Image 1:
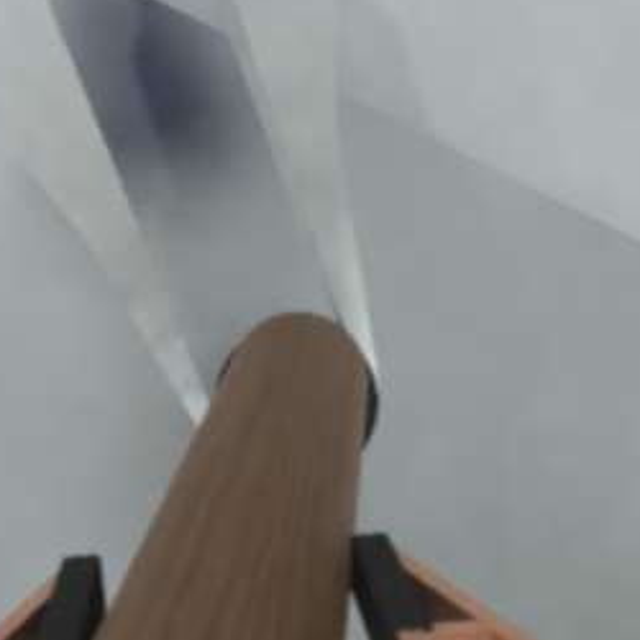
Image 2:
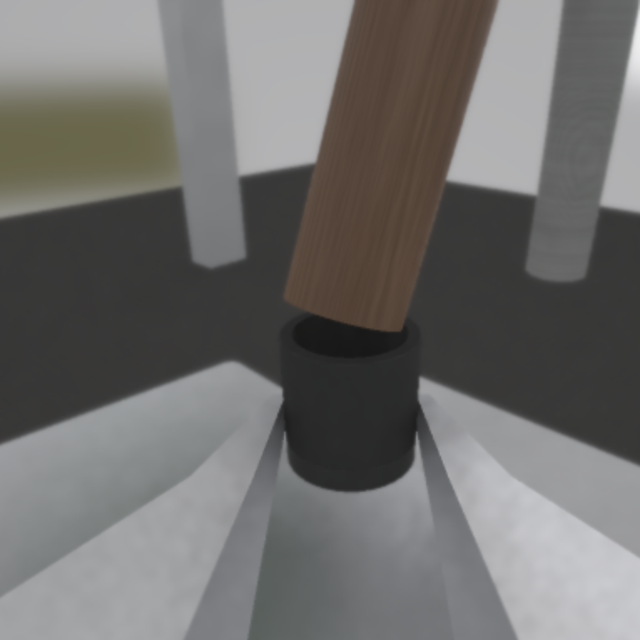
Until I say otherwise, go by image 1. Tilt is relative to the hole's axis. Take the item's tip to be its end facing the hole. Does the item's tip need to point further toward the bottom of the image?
Yes

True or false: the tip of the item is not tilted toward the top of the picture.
False

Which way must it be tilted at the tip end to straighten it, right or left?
left

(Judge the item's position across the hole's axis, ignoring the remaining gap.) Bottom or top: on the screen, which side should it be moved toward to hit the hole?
bottom

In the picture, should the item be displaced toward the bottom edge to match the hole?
Yes

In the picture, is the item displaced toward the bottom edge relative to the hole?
No
